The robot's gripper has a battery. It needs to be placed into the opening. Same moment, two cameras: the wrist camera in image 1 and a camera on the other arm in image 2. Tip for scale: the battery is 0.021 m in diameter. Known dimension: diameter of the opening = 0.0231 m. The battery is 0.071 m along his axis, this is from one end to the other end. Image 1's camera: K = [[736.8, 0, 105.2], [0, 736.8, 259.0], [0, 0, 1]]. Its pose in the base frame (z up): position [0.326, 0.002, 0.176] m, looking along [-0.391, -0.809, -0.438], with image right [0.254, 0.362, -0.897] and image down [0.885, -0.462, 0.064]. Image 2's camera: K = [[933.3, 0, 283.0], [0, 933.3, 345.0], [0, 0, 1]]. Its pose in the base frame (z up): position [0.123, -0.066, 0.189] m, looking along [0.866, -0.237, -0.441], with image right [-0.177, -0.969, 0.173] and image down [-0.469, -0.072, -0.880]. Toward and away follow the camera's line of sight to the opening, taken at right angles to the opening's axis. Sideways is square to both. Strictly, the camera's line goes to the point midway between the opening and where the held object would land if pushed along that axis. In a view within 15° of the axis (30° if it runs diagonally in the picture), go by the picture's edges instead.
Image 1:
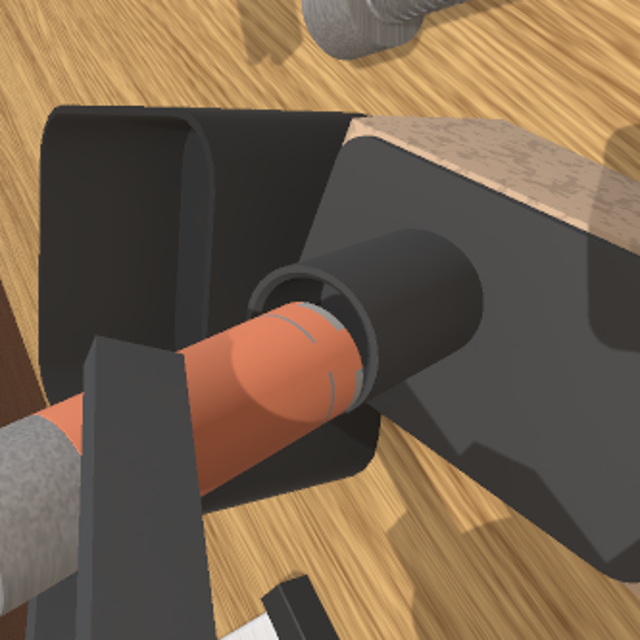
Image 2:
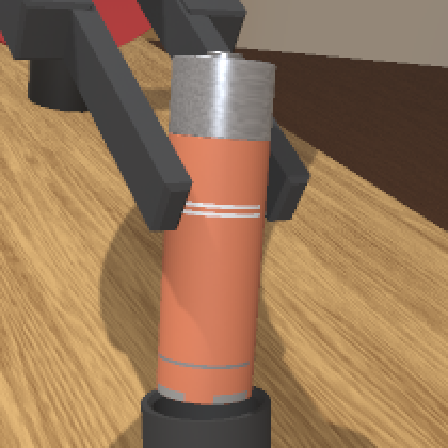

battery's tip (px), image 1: (312, 357)
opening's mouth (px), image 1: (306, 341)
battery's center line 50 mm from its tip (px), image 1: (86, 473)
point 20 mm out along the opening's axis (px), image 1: (233, 373)
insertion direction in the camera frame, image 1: [0.77, -0.19, 0.61]
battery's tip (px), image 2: (204, 391)
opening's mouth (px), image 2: (206, 399)
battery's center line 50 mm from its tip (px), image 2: (218, 160)
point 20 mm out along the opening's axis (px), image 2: (204, 310)
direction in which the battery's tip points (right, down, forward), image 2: [-0.08, 0.97, 0.23]
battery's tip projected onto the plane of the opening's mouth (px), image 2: (204, 395)
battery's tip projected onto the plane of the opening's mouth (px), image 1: (315, 356)

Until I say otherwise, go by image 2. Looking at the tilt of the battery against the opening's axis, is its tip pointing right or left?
left

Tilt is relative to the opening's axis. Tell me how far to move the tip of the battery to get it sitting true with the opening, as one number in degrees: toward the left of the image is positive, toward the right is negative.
-4°

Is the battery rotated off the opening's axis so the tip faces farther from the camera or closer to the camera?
closer

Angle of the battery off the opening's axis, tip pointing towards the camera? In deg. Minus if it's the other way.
2

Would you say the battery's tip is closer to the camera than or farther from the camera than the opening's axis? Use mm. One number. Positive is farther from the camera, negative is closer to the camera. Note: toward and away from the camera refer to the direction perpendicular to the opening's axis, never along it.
3

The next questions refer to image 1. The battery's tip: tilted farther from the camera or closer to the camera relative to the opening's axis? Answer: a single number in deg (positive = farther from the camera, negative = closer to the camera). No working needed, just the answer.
-4

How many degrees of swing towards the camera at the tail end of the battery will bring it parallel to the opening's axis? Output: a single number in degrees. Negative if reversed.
4
